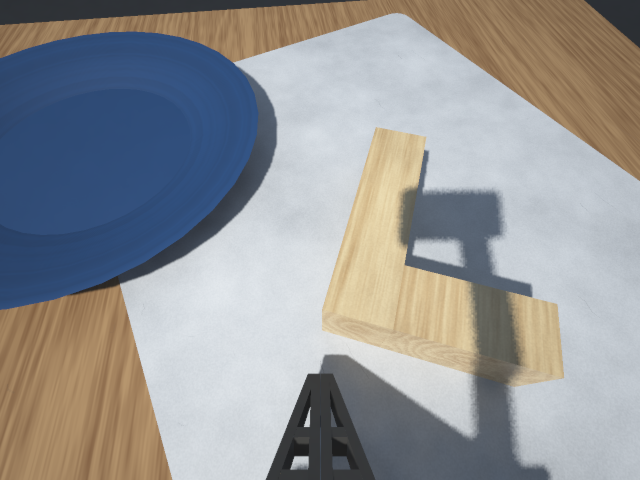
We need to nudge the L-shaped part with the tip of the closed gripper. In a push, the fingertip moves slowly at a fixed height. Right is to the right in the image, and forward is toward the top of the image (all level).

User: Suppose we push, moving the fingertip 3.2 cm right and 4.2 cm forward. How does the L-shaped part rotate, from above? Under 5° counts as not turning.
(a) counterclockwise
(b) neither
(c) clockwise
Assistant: b
